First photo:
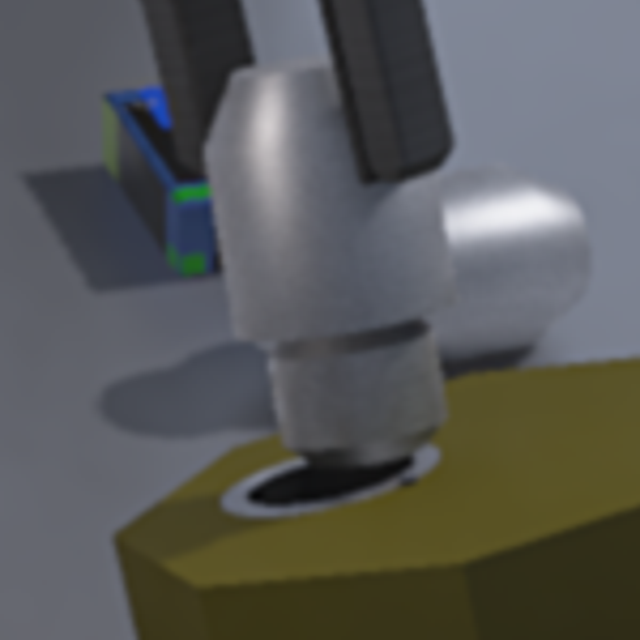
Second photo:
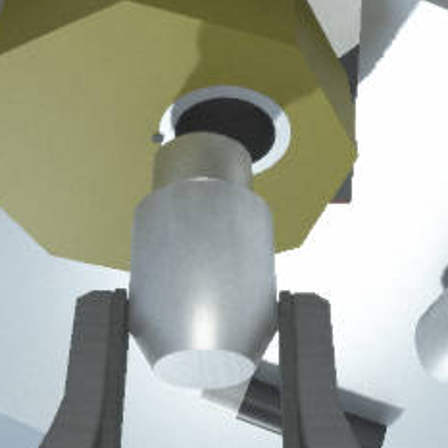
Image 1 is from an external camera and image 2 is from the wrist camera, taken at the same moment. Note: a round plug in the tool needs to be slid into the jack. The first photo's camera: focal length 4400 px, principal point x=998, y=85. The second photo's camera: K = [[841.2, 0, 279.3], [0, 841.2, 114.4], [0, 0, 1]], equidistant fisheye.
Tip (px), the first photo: x=368, y=453
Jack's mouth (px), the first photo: x=331, y=478
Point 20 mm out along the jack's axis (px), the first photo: x=288, y=288
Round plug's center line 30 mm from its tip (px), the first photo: x=321, y=159
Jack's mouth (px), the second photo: x=225, y=134
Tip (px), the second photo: x=202, y=153
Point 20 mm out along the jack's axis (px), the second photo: x=223, y=227
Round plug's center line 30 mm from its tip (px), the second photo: x=203, y=310
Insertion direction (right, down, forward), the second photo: [-0.04, -0.69, 0.72]
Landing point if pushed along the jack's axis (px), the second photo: x=202, y=144
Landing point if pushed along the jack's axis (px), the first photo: x=373, y=473
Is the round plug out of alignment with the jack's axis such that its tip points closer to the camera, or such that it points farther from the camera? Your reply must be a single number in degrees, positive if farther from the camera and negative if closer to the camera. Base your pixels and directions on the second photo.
-5
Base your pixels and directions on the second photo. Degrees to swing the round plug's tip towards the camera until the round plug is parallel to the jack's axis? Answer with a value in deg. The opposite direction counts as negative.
-5
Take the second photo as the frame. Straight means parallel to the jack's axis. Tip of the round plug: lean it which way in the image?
Right
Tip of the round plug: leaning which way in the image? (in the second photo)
Left
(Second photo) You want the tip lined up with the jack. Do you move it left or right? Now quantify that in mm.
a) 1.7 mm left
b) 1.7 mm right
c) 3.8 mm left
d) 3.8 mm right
d
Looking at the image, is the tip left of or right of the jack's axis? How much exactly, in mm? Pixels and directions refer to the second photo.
Left, 3.8 mm
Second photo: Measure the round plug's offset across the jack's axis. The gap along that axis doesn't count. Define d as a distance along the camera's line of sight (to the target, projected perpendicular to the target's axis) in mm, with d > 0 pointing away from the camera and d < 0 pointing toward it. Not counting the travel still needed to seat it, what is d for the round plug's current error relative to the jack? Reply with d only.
2.5
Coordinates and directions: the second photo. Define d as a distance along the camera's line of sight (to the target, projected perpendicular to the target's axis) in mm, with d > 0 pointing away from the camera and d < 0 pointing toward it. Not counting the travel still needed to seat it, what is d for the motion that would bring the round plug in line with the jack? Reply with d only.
-2.5
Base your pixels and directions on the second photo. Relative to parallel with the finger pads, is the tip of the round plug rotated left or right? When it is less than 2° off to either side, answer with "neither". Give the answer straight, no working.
neither
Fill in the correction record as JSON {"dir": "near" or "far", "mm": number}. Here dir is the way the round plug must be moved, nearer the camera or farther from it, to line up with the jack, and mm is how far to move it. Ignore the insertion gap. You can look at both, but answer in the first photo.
{"dir": "far", "mm": 1.7}
